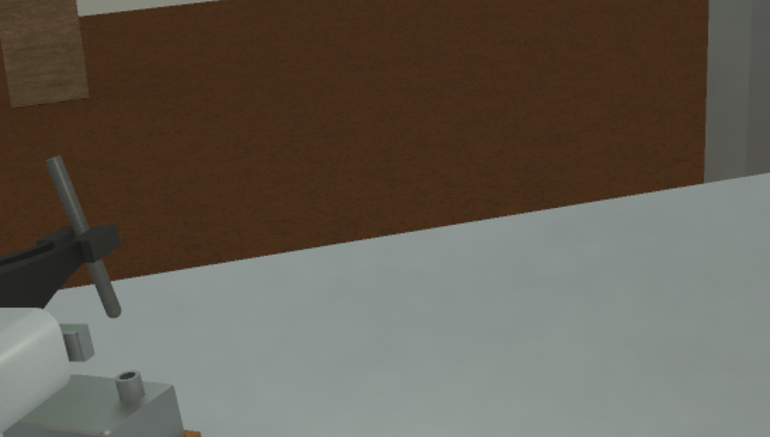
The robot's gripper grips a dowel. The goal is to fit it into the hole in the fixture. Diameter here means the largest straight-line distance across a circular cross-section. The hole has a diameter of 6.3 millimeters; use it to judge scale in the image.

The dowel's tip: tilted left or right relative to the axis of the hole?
Right

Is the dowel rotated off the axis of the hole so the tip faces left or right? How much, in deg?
Right, 8 degrees

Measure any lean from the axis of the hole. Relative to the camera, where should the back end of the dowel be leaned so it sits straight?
Toward the camera

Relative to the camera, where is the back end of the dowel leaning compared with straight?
Away from the camera

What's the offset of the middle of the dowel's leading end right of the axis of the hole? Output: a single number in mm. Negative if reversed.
1

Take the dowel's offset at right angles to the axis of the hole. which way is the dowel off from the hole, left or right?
right
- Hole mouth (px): (127, 375)
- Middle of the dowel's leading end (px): (116, 317)
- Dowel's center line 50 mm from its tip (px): (66, 192)
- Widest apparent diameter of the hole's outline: 17 px
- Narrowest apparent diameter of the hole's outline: 6 px
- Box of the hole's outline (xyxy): [119, 372, 135, 379]
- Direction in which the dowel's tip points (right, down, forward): [0.33, 0.93, 0.18]
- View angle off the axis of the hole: 69 degrees
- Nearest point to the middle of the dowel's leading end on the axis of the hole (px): (113, 317)
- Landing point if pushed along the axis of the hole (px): (130, 376)
